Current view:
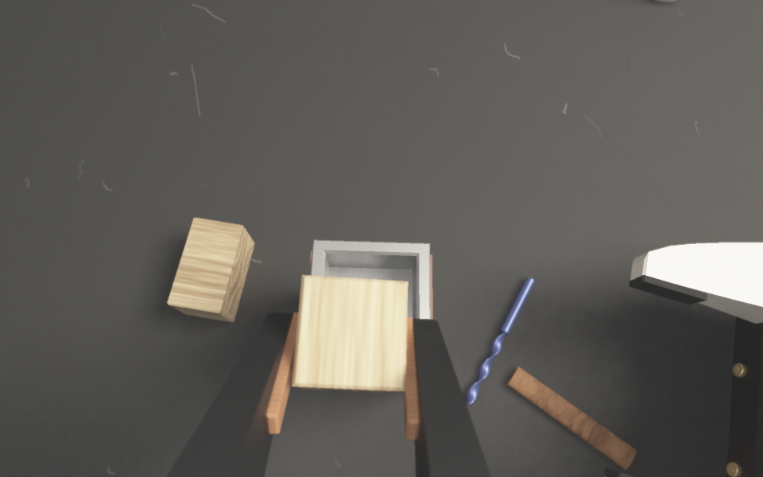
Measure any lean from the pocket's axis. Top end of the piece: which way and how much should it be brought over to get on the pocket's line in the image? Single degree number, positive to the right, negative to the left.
-3.7°
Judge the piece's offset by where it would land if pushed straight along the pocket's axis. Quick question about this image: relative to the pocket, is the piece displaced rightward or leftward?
It's displaced leftward.
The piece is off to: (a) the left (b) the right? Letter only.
a
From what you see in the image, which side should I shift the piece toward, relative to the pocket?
The right
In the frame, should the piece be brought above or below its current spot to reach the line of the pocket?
Above
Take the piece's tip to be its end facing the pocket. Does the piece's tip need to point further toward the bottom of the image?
Yes
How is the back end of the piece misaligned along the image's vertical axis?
Tilted down
